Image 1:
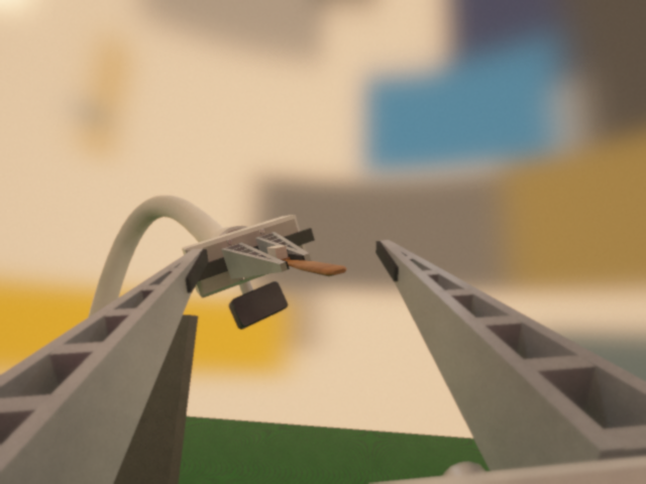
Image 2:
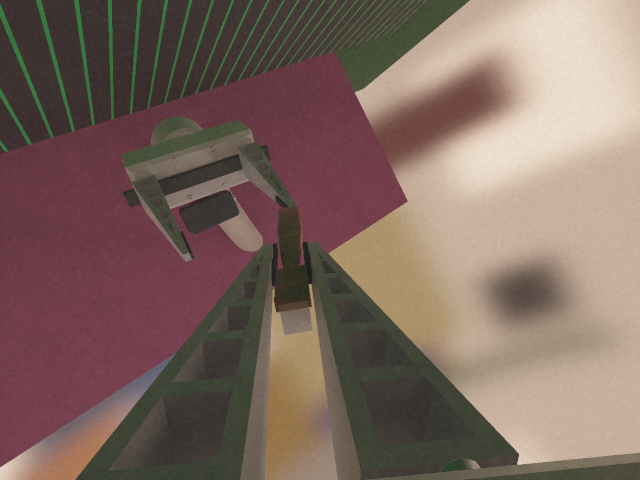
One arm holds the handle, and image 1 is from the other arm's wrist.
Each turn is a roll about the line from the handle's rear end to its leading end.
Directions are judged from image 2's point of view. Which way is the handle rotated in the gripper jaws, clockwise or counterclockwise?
Counterclockwise

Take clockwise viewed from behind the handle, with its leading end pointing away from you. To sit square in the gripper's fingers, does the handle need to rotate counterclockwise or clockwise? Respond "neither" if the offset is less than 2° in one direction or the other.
Clockwise

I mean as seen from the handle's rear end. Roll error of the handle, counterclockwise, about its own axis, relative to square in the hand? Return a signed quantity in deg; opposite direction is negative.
7
